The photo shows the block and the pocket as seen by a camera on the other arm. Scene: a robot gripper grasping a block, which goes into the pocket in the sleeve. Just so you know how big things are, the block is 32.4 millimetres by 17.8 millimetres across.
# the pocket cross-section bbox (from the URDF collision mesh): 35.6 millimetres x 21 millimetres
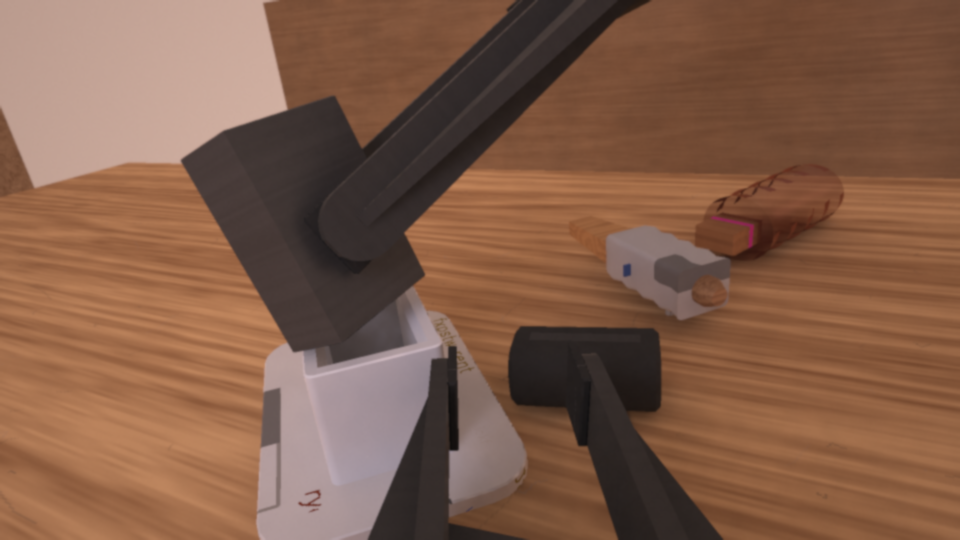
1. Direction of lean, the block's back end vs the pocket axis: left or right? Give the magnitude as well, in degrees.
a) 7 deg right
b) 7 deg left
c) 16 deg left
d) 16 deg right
c
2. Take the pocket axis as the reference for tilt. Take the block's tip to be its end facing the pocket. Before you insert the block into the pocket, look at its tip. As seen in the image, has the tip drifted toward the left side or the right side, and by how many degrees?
The right side, 16 degrees
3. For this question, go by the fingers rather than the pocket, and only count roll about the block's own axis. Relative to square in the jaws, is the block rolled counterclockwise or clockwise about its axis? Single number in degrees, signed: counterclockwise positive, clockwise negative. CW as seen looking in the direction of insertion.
28
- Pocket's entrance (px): [363, 316]
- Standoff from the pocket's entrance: 4 mm
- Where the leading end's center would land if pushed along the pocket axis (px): [366, 327]
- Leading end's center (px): [363, 312]
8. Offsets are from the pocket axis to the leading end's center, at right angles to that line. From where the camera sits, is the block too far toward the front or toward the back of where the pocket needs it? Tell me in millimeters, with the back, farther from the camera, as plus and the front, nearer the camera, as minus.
-6 mm
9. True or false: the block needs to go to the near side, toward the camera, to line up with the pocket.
False
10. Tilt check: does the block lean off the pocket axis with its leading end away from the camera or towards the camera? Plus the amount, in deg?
12 deg towards
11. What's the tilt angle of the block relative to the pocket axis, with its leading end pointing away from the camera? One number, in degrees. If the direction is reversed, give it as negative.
-12
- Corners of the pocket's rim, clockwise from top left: [317, 298], [392, 282], [417, 338], [325, 361]
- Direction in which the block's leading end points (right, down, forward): [0.42, 0.88, 0.24]
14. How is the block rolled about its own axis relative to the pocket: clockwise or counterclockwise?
Clockwise
